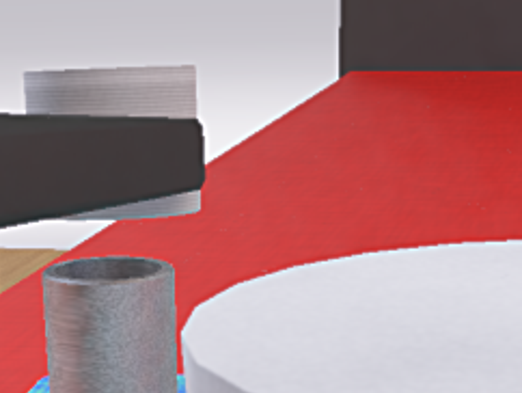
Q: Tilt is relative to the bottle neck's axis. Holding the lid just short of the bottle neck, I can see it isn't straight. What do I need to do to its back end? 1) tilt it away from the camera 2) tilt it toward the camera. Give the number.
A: 2
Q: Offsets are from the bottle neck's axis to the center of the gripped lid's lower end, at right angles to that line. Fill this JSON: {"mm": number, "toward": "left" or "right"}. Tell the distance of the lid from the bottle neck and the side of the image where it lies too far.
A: {"mm": 2, "toward": "right"}
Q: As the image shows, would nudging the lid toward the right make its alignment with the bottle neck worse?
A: Yes
